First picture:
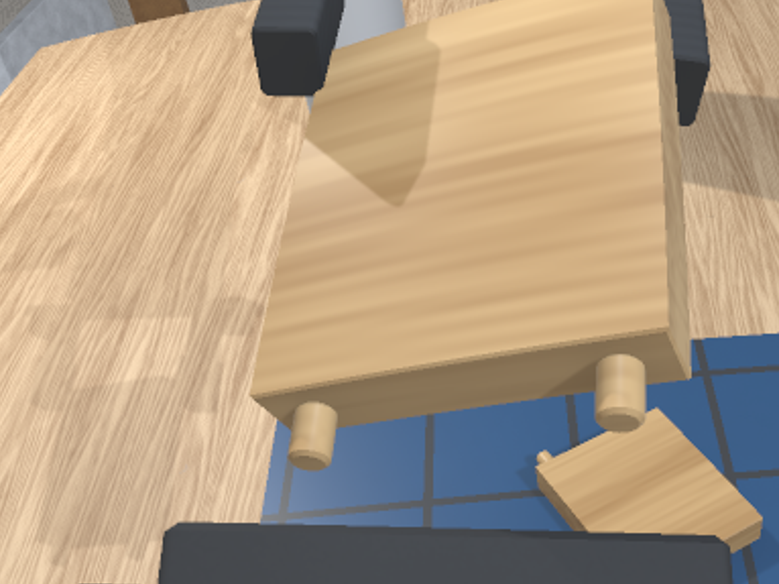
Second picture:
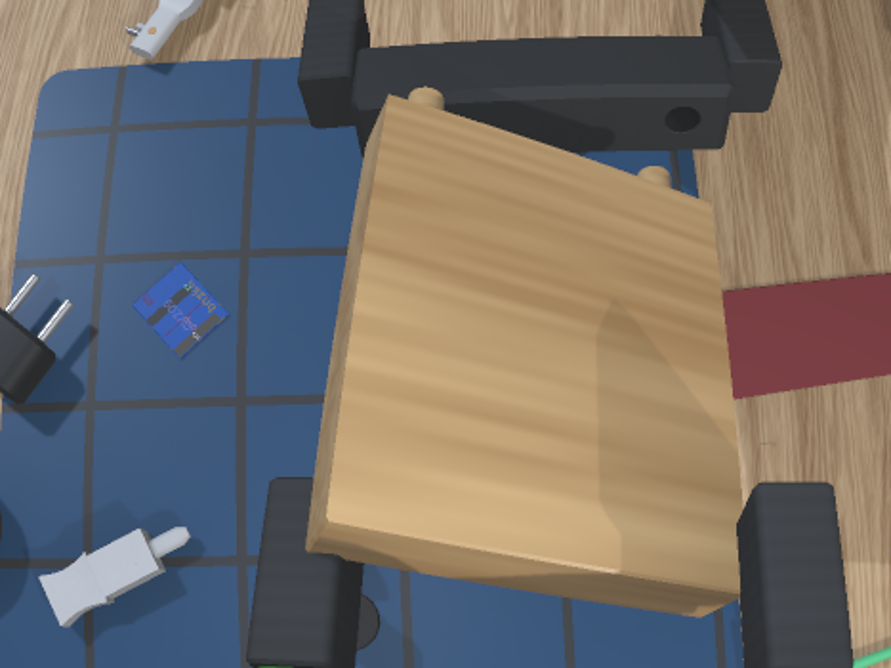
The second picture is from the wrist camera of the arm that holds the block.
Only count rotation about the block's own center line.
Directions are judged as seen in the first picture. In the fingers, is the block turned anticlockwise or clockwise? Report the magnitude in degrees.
anticlockwise, 25 deg
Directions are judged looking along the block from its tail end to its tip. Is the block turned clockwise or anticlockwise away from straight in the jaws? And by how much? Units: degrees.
clockwise, 25 deg
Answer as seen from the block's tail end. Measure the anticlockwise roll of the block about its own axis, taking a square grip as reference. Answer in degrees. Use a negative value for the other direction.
-25
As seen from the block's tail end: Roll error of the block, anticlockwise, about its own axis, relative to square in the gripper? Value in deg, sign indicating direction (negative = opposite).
-25
